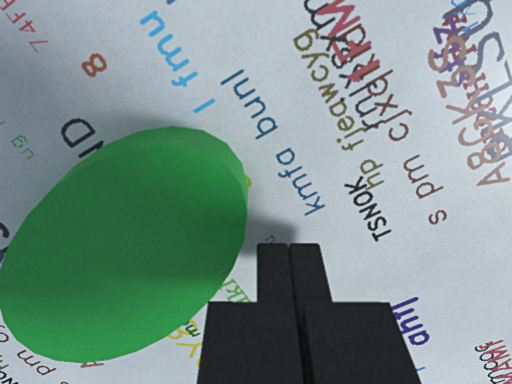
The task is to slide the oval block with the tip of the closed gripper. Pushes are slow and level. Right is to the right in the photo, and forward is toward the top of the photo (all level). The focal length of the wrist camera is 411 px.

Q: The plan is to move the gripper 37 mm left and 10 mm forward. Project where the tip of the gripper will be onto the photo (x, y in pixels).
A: (160, 230)

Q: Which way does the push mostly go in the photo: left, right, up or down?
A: left

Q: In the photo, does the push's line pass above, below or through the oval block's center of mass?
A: Above it

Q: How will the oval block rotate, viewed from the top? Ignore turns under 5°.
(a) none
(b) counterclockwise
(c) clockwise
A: b
